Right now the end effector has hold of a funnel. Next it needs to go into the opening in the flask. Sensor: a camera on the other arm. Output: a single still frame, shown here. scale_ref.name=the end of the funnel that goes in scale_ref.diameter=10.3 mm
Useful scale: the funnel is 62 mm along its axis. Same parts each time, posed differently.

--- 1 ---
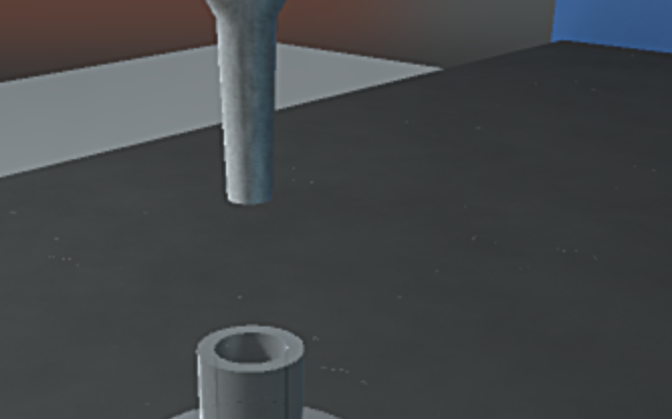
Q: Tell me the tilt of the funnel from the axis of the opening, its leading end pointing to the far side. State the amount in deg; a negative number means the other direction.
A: 0
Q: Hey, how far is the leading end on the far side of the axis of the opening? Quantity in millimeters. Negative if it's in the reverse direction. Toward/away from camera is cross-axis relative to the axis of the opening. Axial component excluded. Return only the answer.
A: +1.8
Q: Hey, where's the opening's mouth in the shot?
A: [250, 347]

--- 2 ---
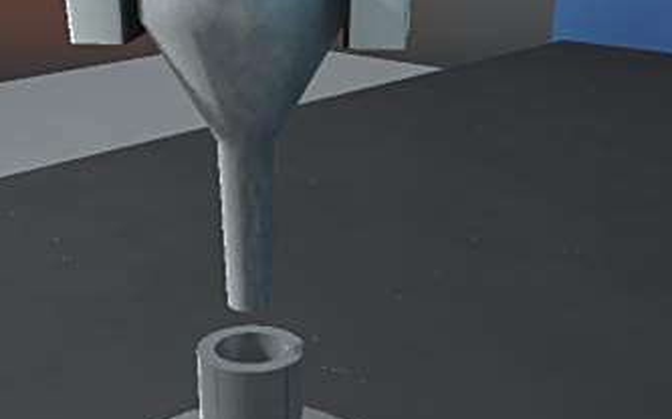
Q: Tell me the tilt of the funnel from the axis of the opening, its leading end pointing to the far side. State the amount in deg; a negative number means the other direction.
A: 0
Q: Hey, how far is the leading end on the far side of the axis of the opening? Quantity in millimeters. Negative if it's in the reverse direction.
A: 0.0
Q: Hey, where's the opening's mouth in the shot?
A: [250, 347]

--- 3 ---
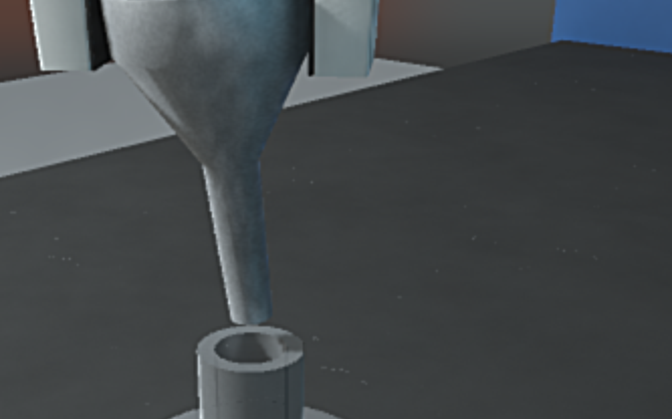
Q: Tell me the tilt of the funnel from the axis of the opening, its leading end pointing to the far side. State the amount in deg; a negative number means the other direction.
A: +3
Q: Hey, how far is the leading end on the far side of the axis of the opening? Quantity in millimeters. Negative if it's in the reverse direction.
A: +2.6
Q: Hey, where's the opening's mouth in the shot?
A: [250, 347]

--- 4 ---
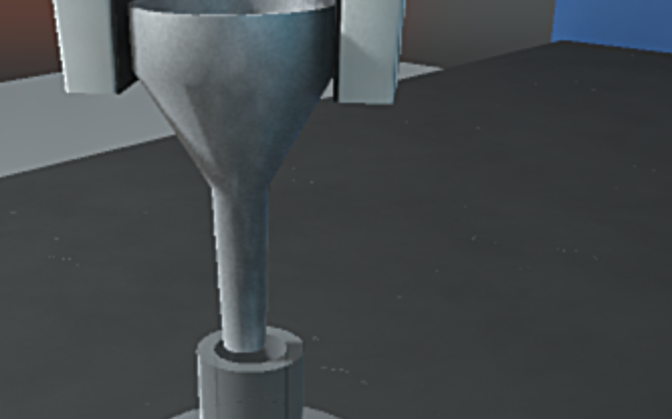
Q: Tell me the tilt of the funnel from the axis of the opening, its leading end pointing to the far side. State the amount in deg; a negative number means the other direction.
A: 0
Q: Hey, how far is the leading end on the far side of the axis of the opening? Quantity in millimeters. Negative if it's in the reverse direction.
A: -1.5
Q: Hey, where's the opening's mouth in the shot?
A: [250, 347]

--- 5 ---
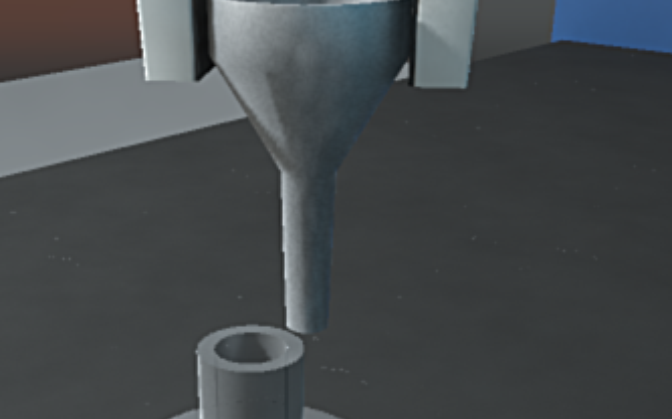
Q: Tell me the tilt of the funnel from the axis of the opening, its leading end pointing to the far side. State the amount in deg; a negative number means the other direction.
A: +1
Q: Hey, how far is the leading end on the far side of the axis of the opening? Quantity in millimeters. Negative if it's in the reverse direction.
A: +5.3
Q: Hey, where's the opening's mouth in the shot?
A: [250, 347]

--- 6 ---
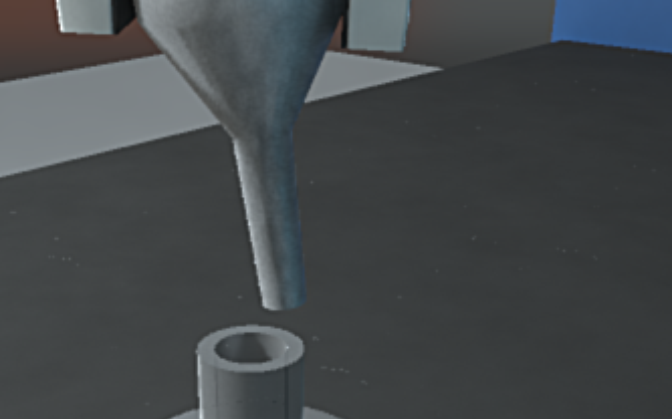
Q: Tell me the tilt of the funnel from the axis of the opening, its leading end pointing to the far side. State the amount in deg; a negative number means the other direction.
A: -1
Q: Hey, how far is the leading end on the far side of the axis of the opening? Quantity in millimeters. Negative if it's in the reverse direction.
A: -5.1
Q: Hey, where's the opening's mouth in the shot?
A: [250, 347]

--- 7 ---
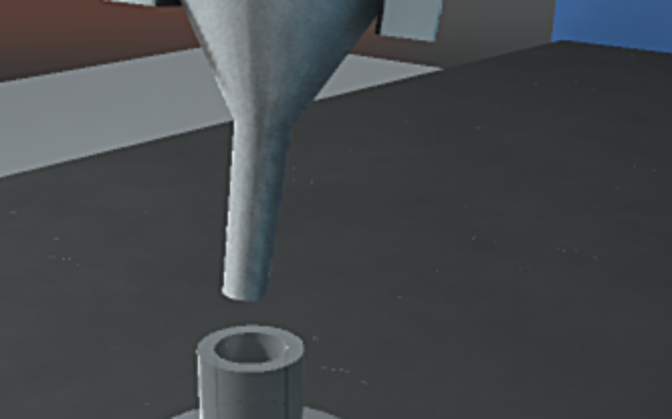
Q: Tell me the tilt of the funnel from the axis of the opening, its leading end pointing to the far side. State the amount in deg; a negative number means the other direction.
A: -6
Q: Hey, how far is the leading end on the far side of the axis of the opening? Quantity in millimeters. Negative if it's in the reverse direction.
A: -2.8
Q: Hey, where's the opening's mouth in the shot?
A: [250, 347]

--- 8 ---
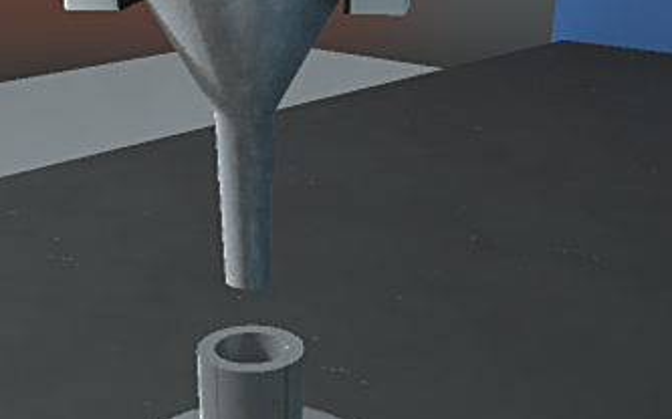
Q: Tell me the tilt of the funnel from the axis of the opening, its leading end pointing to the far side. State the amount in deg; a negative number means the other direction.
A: 0
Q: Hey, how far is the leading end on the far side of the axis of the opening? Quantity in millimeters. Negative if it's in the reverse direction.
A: -1.9
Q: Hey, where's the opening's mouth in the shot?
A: [250, 347]
